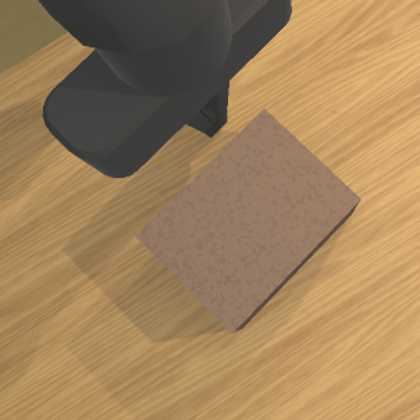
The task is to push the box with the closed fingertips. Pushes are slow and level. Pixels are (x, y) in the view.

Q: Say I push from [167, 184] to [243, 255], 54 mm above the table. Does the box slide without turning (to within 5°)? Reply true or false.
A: false
